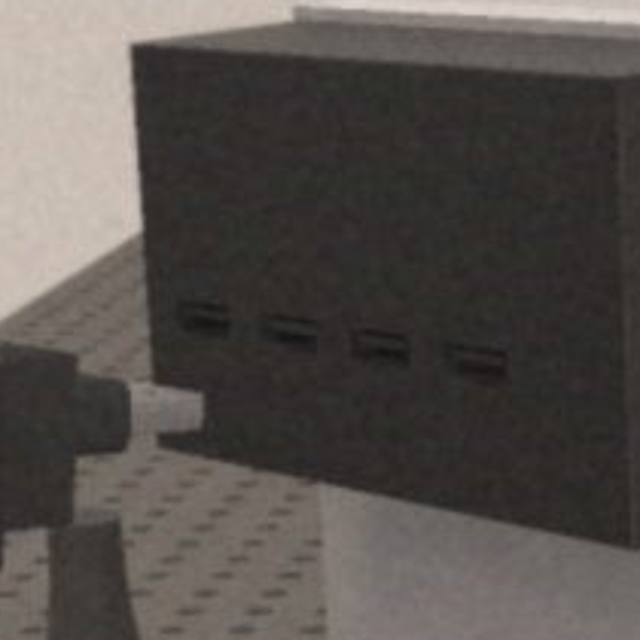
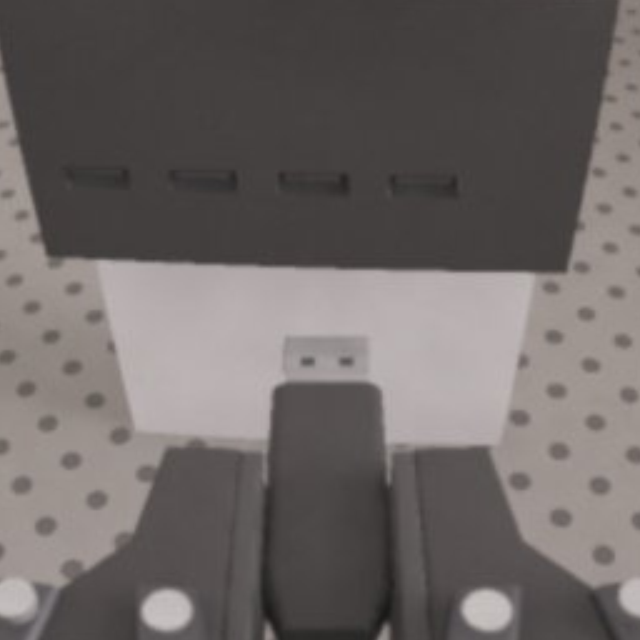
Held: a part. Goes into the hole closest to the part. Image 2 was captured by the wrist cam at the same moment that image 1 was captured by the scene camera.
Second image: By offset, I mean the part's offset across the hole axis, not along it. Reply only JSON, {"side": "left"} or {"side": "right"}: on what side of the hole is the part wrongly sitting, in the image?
{"side": "right"}

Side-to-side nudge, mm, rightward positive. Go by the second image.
-4.2 mm

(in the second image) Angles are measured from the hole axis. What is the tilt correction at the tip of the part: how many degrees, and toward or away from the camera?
7.1° toward the camera

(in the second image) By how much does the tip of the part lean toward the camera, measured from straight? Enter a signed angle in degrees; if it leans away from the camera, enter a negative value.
-7.1°

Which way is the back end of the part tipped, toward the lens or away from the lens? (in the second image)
Toward the lens

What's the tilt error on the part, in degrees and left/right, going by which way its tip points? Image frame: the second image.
2.1° left
